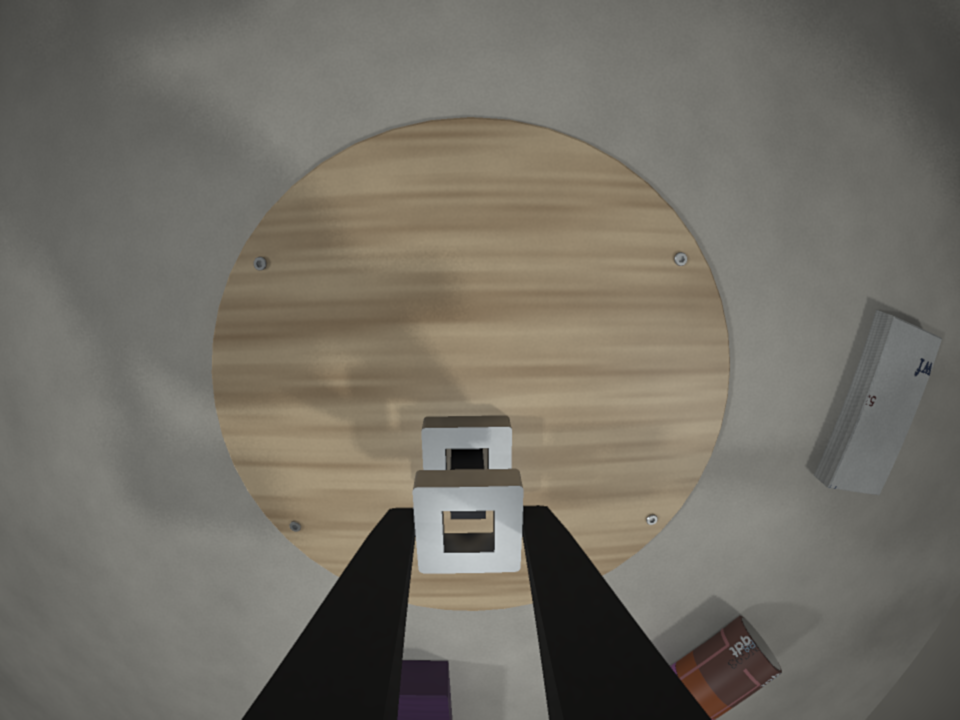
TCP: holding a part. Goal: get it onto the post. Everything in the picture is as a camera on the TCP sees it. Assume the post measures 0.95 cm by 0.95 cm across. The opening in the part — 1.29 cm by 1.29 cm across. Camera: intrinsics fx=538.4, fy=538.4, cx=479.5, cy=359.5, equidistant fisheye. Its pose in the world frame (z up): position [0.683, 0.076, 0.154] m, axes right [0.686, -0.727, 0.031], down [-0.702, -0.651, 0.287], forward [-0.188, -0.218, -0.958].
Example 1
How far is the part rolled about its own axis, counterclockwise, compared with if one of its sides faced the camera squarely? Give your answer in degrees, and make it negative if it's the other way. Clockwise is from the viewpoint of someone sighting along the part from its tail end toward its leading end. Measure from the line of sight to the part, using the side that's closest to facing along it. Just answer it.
0
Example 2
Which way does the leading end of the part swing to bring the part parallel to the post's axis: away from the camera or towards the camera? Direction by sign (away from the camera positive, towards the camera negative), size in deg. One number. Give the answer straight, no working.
0
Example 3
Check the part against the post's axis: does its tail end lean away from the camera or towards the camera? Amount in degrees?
0°
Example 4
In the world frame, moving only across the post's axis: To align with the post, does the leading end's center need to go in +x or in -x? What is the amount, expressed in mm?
+x, 0.9 mm
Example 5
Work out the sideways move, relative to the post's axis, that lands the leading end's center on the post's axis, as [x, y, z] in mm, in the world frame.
[0.9, 0.9, 0.0]
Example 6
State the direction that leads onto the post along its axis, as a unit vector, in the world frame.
[0.00, 0.00, -1.00]
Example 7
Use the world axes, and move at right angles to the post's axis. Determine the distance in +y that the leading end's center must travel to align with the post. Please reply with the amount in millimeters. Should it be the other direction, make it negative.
0.9
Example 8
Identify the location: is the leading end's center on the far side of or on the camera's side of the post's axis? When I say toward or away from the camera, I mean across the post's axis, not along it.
Far side
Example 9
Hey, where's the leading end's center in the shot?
x=468, y=512
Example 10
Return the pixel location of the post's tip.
x=468, y=504
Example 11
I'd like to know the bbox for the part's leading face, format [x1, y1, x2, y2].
[415, 467, 520, 552]
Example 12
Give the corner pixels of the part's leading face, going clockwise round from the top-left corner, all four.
x=415, y=469, x=520, y=467, x=517, y=551, x=421, y=552
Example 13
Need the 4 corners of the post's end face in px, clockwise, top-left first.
x=449, y=489, x=486, y=488, x=486, y=519, x=450, y=519
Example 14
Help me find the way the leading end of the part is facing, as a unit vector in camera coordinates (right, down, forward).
[-0.03, -0.29, 0.96]
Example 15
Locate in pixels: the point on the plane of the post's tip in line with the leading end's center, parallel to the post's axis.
x=468, y=508
